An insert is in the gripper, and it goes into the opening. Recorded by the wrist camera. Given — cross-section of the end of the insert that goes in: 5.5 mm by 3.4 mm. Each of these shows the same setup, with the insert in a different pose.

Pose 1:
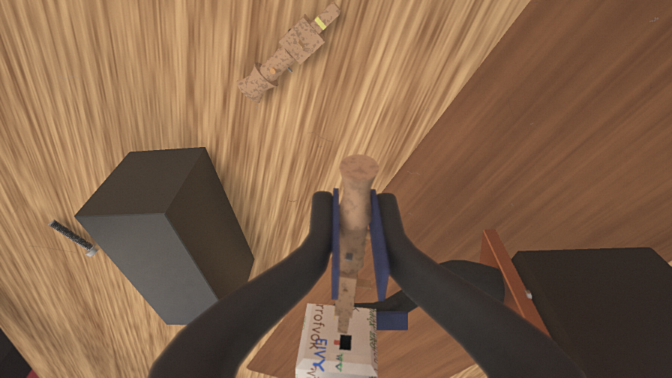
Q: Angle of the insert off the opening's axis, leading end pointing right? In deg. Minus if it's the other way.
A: -1.0
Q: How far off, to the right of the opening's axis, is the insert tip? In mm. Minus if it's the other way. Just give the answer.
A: -1.2
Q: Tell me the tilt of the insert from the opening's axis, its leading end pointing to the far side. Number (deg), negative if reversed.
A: -0.1
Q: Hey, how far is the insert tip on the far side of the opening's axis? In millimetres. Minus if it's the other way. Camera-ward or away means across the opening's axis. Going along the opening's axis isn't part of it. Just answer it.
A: 0.4
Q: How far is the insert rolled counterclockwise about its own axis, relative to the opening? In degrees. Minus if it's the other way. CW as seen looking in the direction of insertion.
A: -4.4
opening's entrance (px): (345, 342)
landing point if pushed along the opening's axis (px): (342, 341)
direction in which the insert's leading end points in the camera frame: [-0.05, 0.87, 0.50]
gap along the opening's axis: 6.7 mm

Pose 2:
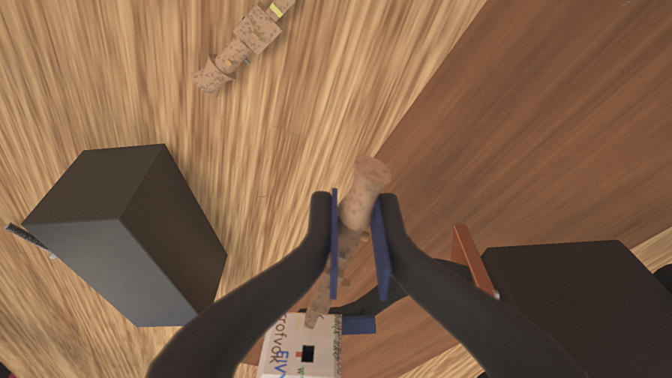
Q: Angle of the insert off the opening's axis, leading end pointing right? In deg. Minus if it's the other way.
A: -15.9
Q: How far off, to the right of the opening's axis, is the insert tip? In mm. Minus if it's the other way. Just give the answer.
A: 0.3
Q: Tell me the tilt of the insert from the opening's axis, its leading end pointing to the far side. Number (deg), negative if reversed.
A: -1.2
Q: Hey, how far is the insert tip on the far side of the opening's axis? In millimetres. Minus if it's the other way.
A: 6.6
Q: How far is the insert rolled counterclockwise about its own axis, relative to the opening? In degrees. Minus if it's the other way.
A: -1.6
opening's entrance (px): (307, 353)
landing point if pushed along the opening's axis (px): (308, 336)
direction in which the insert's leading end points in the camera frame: [-0.30, 0.82, 0.48]
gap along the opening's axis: 7.2 mm

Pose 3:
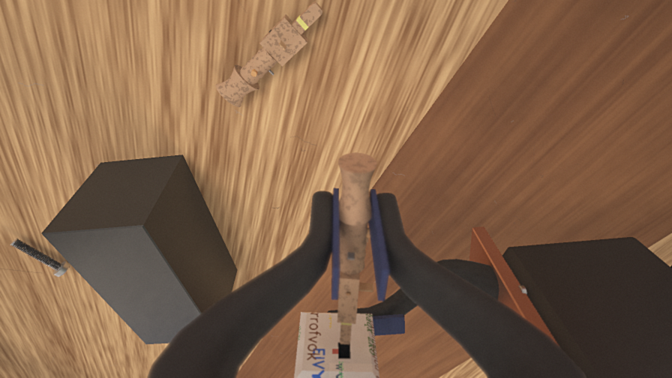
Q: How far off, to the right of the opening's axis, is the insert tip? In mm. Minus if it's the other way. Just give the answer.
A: 0.0
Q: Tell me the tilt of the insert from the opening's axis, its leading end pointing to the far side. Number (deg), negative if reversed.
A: -4.8
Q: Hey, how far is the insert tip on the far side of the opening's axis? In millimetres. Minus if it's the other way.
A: 0.1
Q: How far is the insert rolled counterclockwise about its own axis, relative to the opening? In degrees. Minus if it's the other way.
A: -4.4
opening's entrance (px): (344, 350)
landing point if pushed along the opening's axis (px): (344, 350)
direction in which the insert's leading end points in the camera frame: [-0.04, 0.91, 0.40]
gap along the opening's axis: 5.7 mm

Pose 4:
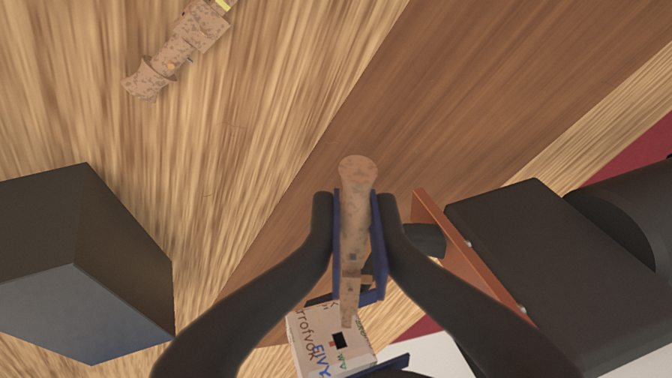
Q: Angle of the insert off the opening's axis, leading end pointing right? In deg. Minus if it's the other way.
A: 2.4
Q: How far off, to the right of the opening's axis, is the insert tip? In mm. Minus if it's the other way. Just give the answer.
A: 1.3
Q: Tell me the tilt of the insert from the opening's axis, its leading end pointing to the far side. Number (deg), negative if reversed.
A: -5.8
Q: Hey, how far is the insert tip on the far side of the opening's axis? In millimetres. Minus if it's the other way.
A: 0.7
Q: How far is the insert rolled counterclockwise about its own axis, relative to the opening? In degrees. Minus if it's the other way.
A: -19.4
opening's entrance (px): (339, 340)
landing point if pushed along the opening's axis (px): (343, 339)
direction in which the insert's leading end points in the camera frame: [-0.03, 0.84, 0.54]
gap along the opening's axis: 11.1 mm

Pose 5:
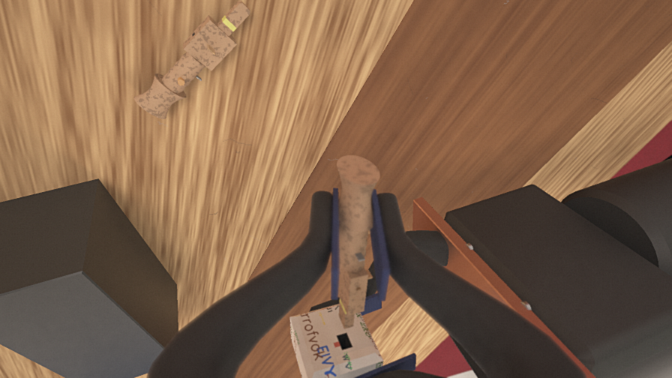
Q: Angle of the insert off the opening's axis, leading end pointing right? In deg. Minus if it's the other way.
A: -0.1
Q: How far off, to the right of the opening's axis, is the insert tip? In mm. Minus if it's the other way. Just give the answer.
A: 0.0
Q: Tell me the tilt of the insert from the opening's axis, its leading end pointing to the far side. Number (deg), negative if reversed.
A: 0.0
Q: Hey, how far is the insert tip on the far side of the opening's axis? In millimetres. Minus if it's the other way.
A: -0.1
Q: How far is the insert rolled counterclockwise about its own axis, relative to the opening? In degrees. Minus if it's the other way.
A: 0.0
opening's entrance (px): (344, 341)
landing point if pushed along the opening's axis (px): (344, 341)
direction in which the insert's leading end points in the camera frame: [-0.03, 0.84, 0.54]
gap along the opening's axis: 10.5 mm
